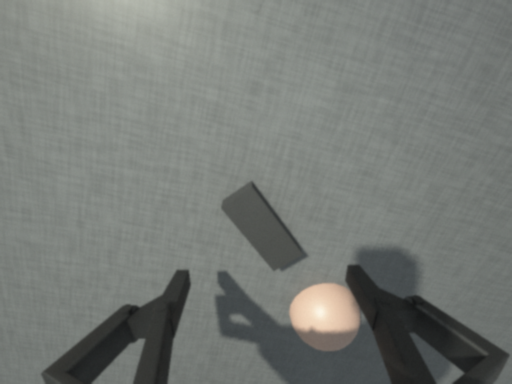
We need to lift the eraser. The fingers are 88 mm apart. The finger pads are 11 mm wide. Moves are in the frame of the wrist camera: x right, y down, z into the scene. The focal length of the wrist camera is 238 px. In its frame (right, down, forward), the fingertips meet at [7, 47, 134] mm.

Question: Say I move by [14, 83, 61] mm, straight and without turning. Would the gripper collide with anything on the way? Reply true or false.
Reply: true

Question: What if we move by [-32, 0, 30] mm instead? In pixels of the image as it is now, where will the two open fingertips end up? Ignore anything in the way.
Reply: [155, 261] and [283, 258]

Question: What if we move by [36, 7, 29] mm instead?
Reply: [255, 273] and [383, 269]

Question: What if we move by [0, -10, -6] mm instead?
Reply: [187, 263] and [350, 259]

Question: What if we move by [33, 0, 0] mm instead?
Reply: [250, 277] and [404, 273]

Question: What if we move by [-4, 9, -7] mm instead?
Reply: [179, 299] and [344, 294]
